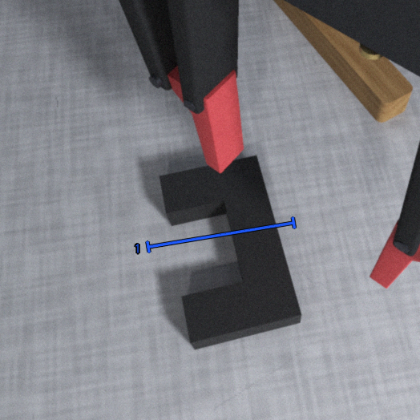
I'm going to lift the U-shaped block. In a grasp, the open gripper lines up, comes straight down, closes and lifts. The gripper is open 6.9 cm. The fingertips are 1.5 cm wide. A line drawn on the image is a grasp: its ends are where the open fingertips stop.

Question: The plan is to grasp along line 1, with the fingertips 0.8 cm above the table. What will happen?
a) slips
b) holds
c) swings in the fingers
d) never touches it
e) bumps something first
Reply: b
